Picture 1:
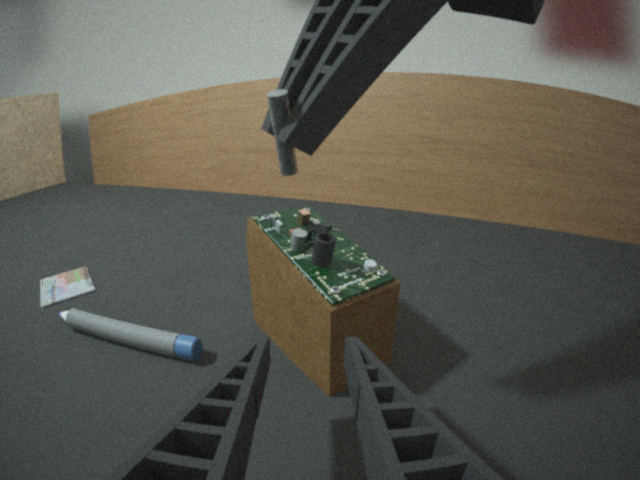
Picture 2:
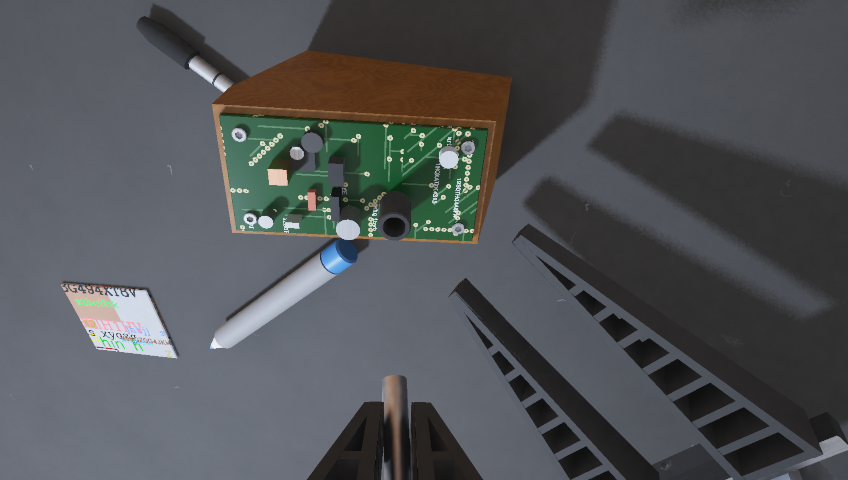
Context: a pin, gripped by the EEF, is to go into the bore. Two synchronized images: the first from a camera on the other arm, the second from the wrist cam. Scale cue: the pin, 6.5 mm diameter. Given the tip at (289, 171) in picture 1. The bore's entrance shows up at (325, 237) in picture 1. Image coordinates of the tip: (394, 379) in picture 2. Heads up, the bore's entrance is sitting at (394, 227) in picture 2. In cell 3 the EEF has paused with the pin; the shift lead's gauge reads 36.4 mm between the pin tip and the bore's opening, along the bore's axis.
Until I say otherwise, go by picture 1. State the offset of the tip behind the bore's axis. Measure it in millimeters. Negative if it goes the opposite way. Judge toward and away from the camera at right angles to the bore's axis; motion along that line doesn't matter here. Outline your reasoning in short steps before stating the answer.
Picture 1: tip at (289, 171), bore at (325, 237)
Picture 2: tip at (394, 379), bore at (394, 227)
Let g be the gap along the axis, d the offset away from picture 1's camera, and s the offset to the right in picture 1
s ≈ -19.2 mm
In picture 1 it looks 21.5 mm out along the axis: 0.85 g + 0.52 d + 0.04 s = 21.5
In picture 2 it looks 40.8 mm out along the axis: 0.52 g - 0.51 d - 0.68 s = 40.8
Solving: g = 36.6 mm, d = -17.1 mm
Final answer: -17.1
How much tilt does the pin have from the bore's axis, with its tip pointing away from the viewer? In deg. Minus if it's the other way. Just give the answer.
15
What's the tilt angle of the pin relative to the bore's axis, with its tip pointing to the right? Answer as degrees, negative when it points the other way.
12
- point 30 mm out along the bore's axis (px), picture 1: (337, 178)
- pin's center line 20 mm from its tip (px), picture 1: (281, 122)
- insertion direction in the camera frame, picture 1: [-0.16, 0.84, 0.52]
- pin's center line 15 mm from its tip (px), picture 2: (396, 437)
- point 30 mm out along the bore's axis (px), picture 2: (391, 289)
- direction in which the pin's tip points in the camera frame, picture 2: [-0.07, -0.78, 0.62]
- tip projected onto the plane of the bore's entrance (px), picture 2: (397, 294)
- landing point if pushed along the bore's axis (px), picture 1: (280, 251)
